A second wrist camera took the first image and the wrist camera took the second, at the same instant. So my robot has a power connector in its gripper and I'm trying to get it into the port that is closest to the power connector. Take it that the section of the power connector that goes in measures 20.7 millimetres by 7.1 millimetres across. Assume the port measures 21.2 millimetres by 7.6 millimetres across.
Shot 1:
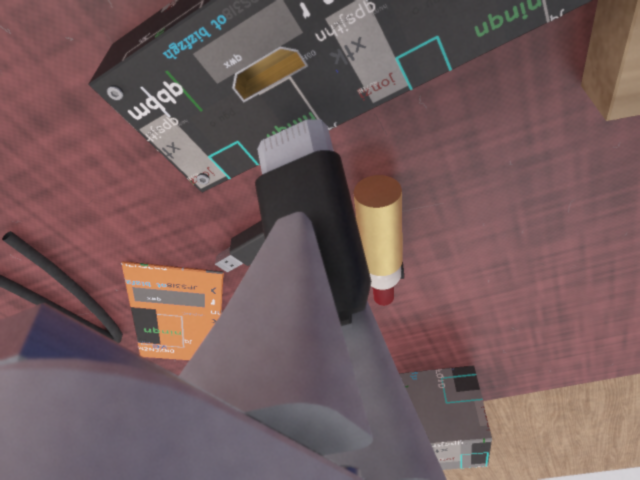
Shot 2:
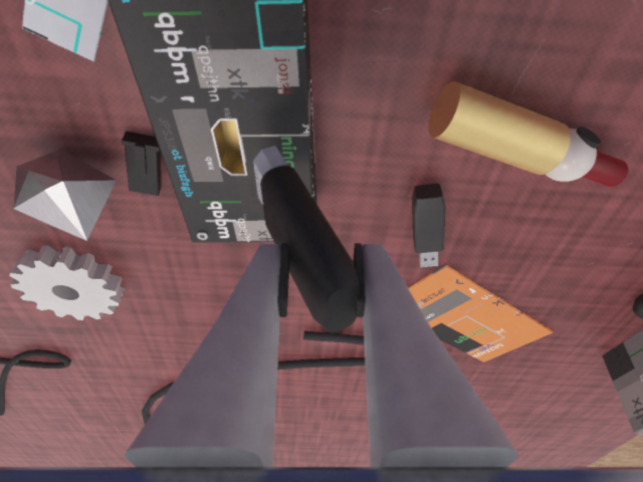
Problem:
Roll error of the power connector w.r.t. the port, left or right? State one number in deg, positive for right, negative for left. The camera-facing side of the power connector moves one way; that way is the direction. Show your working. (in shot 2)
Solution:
Across its tip, its midline runs from (255, 178) to (277, 172)
Matched to the port, that would run from (255, 179) to (277, 172)
So it's rolled about 2° right
So: +2

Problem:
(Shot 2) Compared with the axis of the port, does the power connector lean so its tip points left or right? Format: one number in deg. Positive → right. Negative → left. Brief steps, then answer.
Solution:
Tip at (266, 175)
50 mm back along its center line: (338, 302)
If it were straight, that would be at (246, 316)
The difference has a component of 87.3 px right
At about 4.18 px/mm, that's 87.3 / 4.18 = 20.9 mm
Its back end leans asin(20.9 / 50) = 25° that way, so its tip points left
So: -25

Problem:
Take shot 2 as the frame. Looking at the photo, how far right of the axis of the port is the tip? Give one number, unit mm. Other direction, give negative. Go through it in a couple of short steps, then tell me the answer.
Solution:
Tip at (266, 175), port at (228, 148)
Gap along the axis ≈ 12.9 mm
Pushed straight in, it lands at (270, 149)
Its miss has a component of 40.9 px right
Scale that way ≈ 3.17 px/mm
Offset = 40.9 / 3.17 = 12.9 mm
So: +12.9
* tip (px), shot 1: (289, 134)
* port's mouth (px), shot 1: (266, 72)
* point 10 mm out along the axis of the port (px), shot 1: (263, 91)
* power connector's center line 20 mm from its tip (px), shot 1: (303, 199)
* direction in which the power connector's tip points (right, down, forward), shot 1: [-0.20, -0.93, 0.31]
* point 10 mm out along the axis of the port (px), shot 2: (224, 168)
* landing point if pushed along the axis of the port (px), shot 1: (290, 109)
